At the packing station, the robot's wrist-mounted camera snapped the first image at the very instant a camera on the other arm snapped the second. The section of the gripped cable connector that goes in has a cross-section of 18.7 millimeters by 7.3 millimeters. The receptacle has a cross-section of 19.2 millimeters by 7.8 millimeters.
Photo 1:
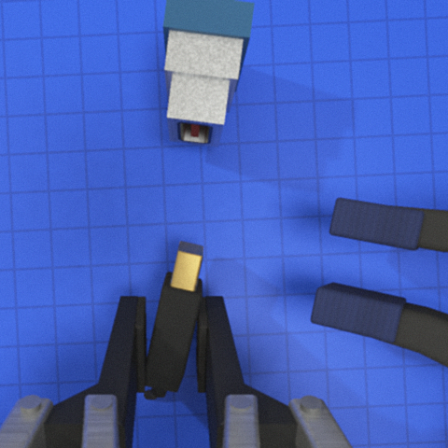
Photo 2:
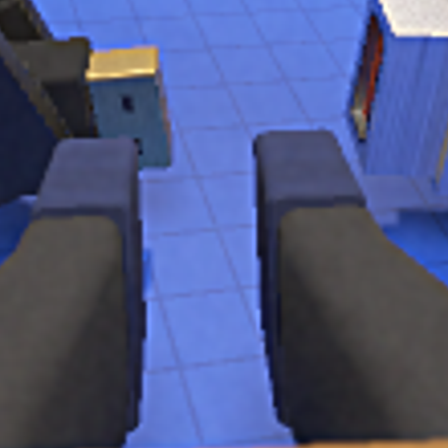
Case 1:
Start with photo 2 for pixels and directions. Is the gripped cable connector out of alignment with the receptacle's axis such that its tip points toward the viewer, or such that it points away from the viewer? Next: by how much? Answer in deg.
toward, 12°
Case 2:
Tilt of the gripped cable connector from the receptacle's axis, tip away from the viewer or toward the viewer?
toward
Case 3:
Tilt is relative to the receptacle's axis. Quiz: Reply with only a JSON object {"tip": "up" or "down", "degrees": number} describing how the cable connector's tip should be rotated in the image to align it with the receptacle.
{"tip": "down", "degrees": 7}
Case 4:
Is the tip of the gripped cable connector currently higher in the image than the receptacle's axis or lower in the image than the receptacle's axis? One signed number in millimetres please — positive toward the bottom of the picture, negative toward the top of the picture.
5.5
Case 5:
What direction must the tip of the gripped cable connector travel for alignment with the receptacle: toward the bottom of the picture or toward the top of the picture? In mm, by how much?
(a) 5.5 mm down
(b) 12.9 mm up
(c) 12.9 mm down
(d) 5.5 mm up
d
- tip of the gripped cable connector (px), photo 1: [191, 248]
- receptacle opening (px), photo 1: [194, 133]
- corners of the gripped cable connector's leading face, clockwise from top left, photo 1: [180, 240], [203, 245], [203, 256], [177, 250]
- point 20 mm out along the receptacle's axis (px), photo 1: [185, 204]
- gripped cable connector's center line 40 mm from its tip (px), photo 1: [162, 376]
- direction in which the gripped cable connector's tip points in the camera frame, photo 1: [0.21, -0.95, -0.22]
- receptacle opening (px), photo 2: [367, 77]
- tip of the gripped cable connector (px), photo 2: [164, 106]
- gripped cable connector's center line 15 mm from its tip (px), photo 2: [68, 115]
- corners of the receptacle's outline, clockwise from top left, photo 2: [372, 12], [384, 40], [362, 142], [352, 111]
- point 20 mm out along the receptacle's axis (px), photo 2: [240, 73]
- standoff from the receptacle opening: 31.5 mm
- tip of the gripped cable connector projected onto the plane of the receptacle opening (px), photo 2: [367, 114]
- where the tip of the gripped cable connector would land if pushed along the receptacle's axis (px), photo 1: [205, 138]
